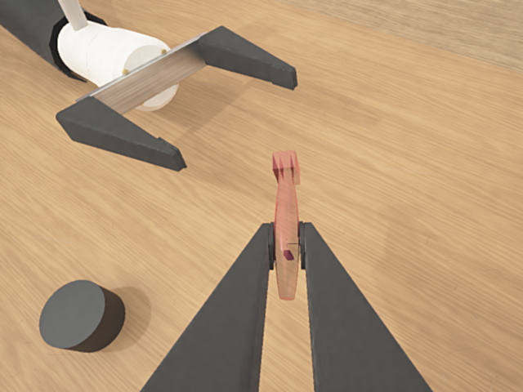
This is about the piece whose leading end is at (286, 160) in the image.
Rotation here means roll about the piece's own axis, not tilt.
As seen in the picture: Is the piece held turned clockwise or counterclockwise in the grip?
Counterclockwise
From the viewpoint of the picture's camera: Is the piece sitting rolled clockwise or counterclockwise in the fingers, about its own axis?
Counterclockwise
